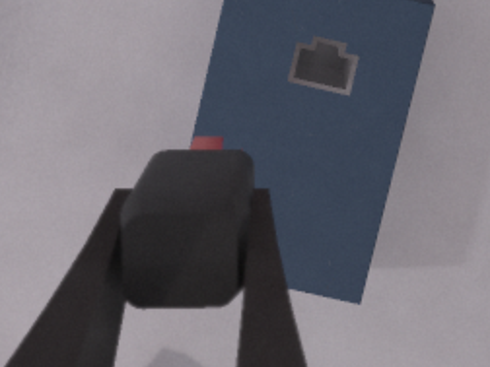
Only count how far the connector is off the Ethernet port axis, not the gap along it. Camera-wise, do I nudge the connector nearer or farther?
nearer

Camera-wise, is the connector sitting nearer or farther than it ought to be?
farther

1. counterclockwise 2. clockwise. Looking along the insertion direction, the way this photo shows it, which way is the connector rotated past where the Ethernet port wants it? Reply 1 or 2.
1

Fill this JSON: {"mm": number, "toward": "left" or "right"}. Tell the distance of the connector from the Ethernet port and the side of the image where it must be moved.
{"mm": 20, "toward": "right"}

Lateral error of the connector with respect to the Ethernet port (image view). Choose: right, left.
Left

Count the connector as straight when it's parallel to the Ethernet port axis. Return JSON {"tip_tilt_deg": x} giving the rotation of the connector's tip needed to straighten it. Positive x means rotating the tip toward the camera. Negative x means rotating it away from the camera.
{"tip_tilt_deg": 8}
